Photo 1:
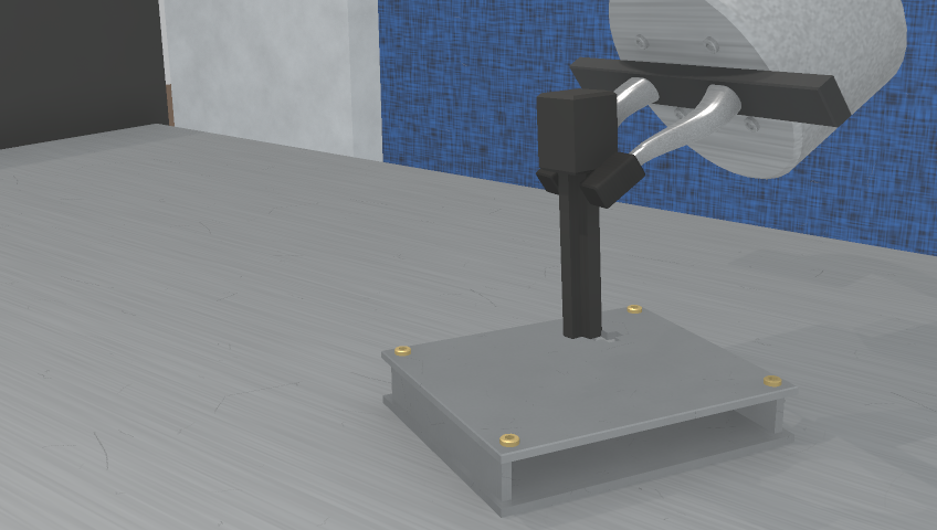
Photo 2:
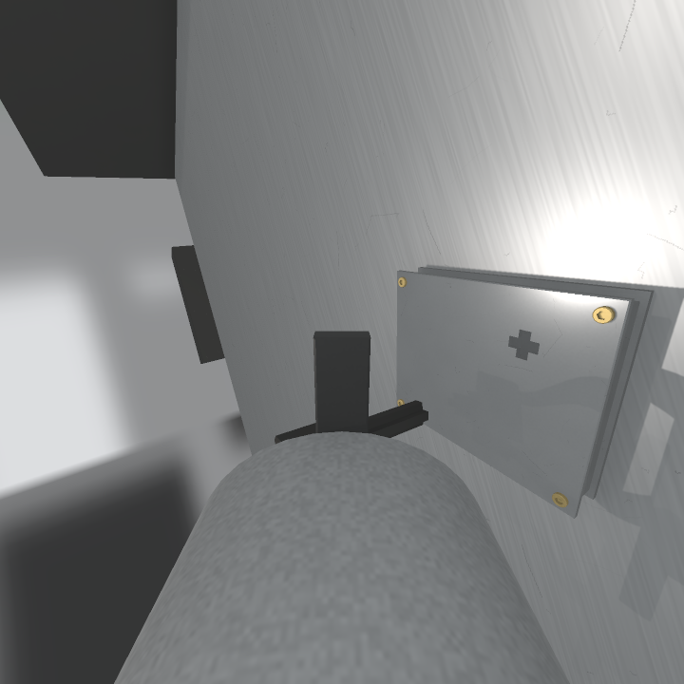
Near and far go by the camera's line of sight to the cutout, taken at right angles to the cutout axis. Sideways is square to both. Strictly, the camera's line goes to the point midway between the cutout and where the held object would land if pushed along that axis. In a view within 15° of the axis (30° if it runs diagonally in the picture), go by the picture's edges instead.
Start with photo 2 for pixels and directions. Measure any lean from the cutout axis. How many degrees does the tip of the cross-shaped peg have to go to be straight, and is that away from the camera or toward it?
2°, toward the camera

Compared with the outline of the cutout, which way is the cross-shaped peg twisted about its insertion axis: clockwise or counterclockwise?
It's twisted counterclockwise.

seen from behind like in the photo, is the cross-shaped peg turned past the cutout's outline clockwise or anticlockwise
anticlockwise

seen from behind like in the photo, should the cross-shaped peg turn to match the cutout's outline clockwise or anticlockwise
clockwise

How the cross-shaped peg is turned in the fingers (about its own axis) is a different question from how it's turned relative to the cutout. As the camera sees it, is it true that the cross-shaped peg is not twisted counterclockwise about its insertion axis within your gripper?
No

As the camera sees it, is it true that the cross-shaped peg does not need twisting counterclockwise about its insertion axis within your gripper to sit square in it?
Yes

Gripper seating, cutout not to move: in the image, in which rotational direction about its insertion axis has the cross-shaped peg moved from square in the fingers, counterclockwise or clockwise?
Counterclockwise

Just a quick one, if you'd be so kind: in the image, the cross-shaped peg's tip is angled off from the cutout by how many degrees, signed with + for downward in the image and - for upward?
+3°

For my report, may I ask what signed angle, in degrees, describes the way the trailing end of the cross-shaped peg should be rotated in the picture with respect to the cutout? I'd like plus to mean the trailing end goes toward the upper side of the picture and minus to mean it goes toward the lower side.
-3°

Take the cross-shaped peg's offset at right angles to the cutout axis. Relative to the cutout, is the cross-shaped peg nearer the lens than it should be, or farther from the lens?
Farther

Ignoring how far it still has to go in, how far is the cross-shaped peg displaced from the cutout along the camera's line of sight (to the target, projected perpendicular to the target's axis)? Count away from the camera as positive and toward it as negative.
+51.6 mm

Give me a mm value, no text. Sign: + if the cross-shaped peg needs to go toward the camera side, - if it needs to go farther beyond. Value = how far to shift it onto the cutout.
51.6

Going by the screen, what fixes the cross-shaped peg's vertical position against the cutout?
Bring it higher

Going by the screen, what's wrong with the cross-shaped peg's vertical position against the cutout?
It's low

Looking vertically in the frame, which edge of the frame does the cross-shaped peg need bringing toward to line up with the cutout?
The top edge
